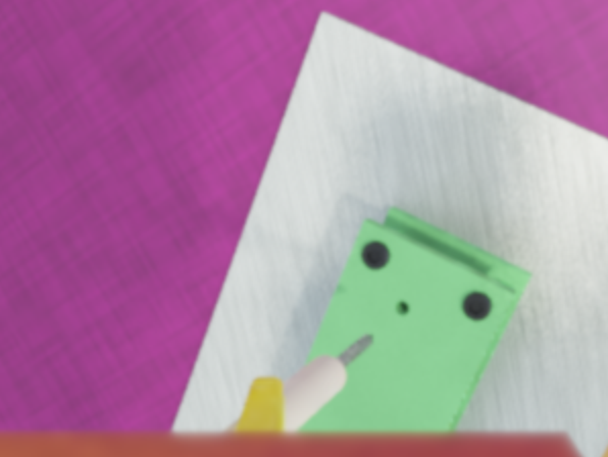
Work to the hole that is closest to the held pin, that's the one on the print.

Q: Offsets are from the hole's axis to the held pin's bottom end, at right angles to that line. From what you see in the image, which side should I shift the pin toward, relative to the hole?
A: The left
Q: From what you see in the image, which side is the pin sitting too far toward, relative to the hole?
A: The right
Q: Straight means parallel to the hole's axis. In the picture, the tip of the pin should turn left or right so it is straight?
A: right
